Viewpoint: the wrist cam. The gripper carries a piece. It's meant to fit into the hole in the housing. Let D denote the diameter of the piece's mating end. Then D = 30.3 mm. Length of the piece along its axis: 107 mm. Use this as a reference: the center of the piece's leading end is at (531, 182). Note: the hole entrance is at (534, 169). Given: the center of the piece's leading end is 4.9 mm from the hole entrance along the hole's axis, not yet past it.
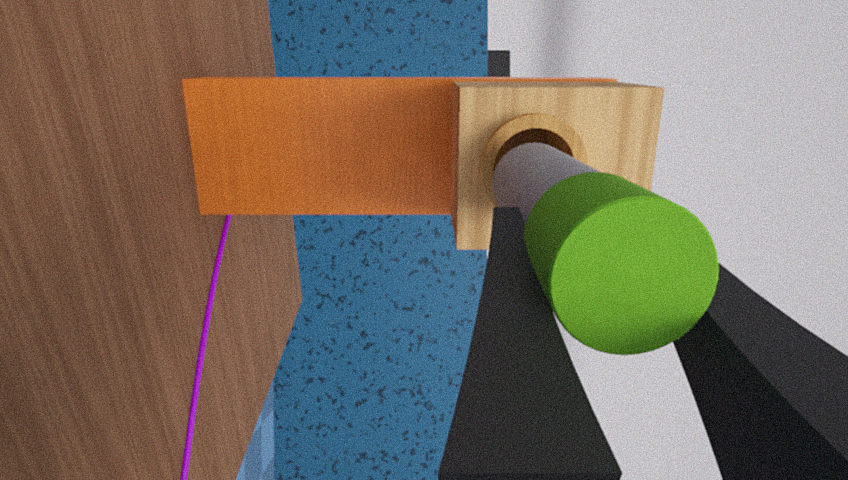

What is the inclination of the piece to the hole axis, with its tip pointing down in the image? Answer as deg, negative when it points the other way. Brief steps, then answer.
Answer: Tip at (531, 182)
50 mm back along its center line: (562, 212)
If it were straight, that would be at (563, 219)
The difference has a component of 6.9 px up in the image
At about 3.3 px/mm, that's 6.9 / 3.3 = 2.1 mm
Its rear end leans asin(2.1 / 50) = 2° that way, so its tip points down in the image
Answer: 2
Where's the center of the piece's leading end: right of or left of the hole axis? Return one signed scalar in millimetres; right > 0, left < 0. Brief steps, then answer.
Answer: Tip at (531, 182), hole at (534, 169)
Gap along the axis ≈ 4.9 mm
Pushed straight in, it lands at (529, 179)
Its miss has a component of 4.3 px left
Scale that way ≈ 2.58 px/mm
Offset = 4.3 / 2.58 = 1.7 mm
Answer: -1.7
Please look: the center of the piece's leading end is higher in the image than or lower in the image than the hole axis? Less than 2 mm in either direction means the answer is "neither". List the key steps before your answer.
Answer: Tip at (531, 182), hole at (534, 169)
Gap along the axis ≈ 4.9 mm
Pushed straight in, it lands at (529, 179)
Its miss has a component of 10.6 px down in the image
Scale that way ≈ 2.55 px/mm
Offset = 10.6 / 2.55 = 4.2 mm
Answer: Lower
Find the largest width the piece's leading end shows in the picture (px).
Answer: 71
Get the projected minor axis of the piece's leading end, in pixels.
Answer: 67
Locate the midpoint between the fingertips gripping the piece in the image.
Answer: (572, 219)
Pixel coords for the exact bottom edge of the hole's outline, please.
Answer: (531, 208)
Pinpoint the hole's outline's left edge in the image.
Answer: (493, 169)
